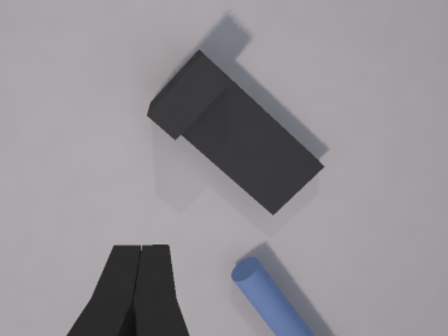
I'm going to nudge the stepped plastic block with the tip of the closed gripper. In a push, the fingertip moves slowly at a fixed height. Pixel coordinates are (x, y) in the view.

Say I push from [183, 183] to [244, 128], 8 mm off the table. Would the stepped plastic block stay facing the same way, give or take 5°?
No
